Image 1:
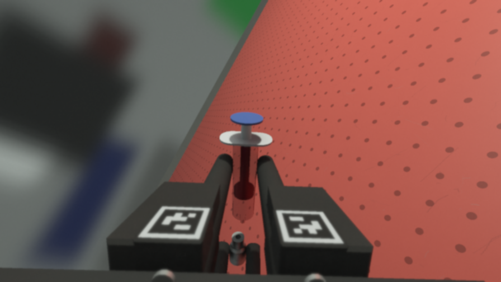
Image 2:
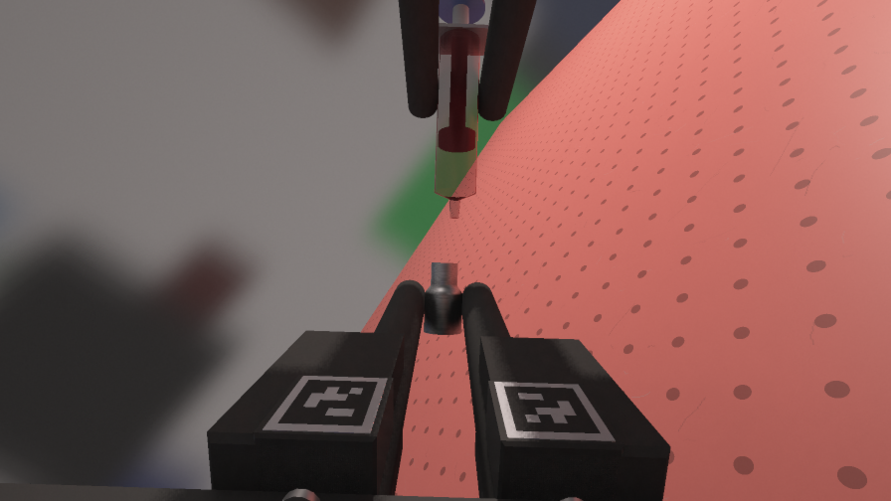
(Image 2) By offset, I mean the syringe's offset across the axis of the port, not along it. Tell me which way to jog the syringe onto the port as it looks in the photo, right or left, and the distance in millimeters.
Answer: Left, 4 millimeters
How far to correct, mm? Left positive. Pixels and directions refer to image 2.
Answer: 4 mm
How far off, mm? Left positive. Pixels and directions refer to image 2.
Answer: -4 mm
